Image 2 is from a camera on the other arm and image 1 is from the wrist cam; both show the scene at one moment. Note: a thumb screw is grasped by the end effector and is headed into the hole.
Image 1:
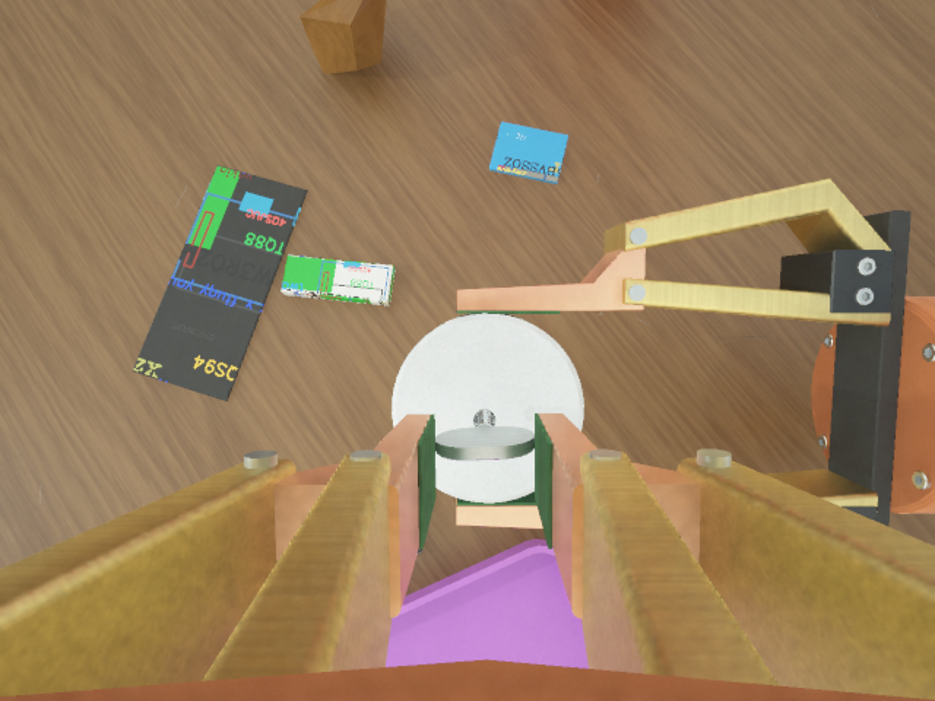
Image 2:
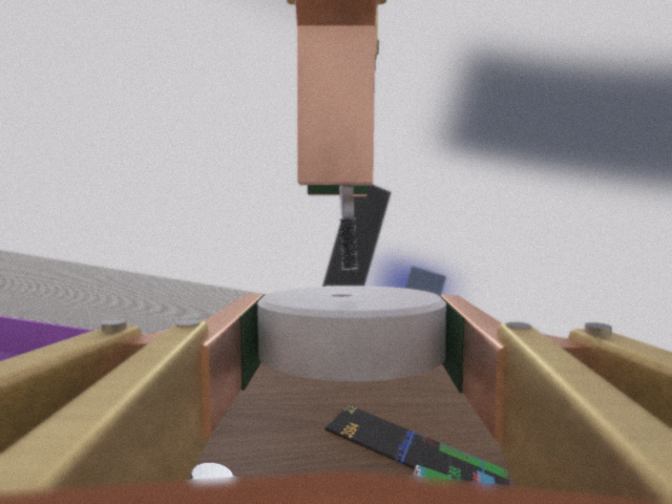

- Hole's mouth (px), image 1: [484, 420]
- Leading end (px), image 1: [484, 417]
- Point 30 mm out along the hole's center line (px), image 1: [484, 448]
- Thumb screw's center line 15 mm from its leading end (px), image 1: [484, 433]
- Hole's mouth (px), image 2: [341, 295]
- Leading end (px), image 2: [349, 268]
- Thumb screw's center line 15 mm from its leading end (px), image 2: [347, 217]
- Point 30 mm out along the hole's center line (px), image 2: [341, 191]
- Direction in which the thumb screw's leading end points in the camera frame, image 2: [0.05, 1.00, 0.03]
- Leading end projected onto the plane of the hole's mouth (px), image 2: [349, 295]
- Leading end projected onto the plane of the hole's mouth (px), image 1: [484, 411]

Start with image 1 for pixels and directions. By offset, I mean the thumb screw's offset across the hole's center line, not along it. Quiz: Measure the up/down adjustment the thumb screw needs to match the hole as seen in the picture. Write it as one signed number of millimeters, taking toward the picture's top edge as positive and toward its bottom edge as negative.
-2.4 mm

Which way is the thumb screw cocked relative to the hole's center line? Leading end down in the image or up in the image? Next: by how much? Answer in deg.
3° up

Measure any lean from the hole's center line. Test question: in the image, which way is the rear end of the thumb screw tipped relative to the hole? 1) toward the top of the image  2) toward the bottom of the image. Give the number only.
2

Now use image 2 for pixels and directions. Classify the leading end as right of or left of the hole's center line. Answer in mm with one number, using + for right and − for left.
2.4
